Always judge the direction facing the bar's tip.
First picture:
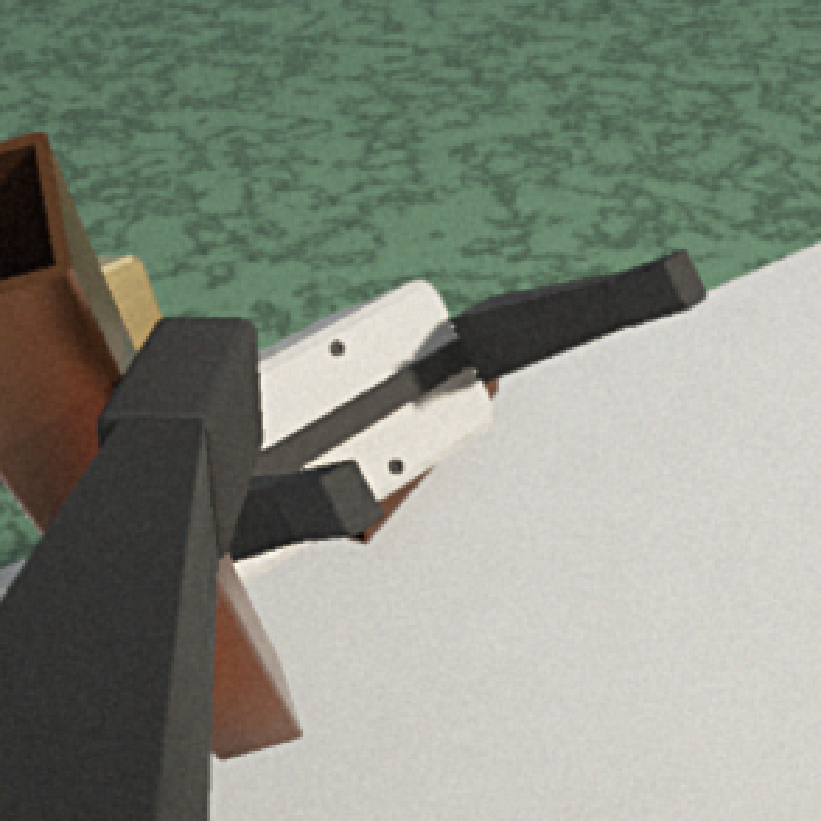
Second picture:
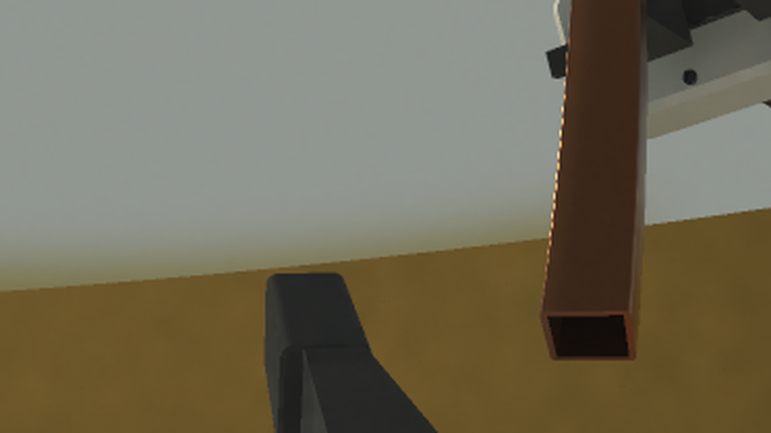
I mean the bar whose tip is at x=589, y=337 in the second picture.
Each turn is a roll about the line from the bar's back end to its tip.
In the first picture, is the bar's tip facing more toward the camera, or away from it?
away

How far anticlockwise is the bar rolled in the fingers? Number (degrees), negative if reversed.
-20
